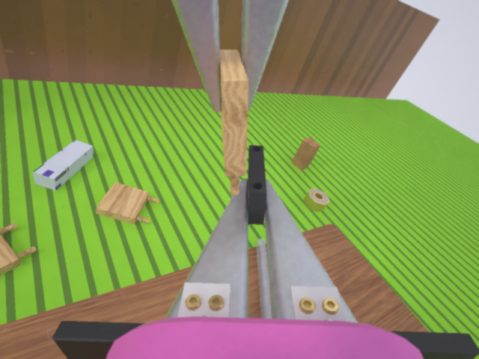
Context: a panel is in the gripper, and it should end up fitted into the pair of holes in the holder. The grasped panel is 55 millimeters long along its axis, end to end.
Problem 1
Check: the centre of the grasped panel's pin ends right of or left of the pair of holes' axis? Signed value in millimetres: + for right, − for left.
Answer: -12.9
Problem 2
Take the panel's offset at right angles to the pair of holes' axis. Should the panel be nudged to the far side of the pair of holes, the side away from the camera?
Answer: Yes
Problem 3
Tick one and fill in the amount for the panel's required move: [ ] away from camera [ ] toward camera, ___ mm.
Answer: Away from camera, 7.8 mm
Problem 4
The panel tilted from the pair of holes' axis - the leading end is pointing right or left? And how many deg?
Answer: 0°
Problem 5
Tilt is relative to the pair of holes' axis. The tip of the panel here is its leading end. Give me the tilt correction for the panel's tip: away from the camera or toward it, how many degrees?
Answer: Away from the camera, 3°
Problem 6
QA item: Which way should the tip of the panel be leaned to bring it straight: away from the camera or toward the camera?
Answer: The tip should be leaned 3° away from the camera.
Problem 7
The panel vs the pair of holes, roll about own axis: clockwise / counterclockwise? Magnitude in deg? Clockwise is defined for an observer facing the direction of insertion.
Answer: Counterclockwise, 6°
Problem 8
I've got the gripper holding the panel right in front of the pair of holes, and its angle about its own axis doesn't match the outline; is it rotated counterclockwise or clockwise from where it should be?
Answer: It's rotated 6° counterclockwise from where it should be.
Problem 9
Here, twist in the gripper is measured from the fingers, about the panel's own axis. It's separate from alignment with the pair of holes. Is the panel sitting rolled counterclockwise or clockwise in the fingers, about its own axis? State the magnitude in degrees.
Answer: 0°
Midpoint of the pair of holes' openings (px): [256, 166]
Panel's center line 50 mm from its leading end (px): [231, 74]
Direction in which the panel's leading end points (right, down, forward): [-0.01, 0.80, 0.60]
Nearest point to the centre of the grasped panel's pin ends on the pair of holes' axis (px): [257, 164]
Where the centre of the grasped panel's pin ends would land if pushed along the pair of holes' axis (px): [232, 174]
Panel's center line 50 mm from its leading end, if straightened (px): [231, 76]
